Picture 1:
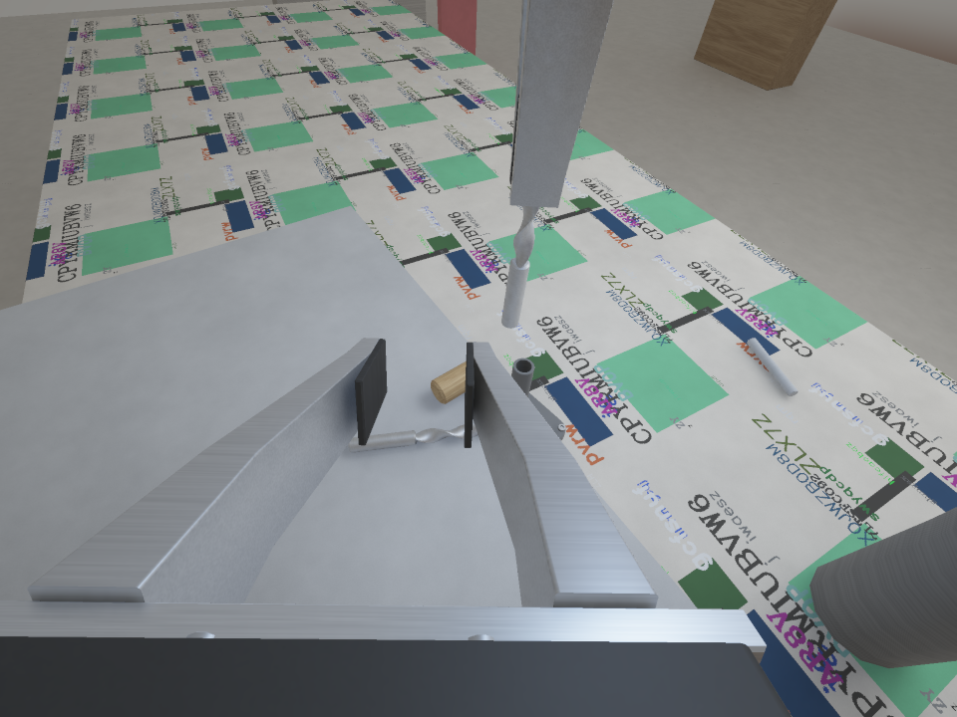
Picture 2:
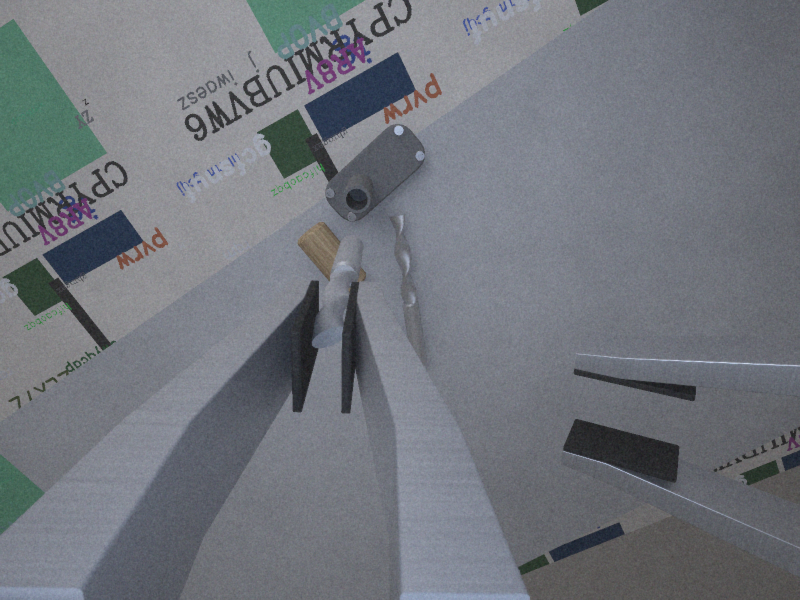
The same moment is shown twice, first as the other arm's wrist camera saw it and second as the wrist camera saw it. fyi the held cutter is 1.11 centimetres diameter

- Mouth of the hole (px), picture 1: x=523, y=366
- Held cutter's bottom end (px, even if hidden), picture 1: x=509, y=323
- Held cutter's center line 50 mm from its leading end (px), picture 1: x=520, y=260
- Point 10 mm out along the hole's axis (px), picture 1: x=525, y=357
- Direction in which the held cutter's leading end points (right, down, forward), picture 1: [-0.06, 0.63, 0.78]
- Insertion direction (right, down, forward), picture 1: [-0.04, 0.63, 0.77]
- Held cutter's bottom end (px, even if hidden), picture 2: x=351, y=246
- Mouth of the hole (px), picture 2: x=356, y=199
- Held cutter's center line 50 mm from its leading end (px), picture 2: x=344, y=276
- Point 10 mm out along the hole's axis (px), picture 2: x=355, y=203
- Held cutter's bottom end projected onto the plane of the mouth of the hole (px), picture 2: x=356, y=225
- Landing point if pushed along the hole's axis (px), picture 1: x=504, y=365
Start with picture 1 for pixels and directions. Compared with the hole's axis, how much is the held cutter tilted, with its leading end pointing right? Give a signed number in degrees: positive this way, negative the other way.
-1
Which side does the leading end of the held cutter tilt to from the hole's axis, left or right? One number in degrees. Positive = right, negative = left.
-1
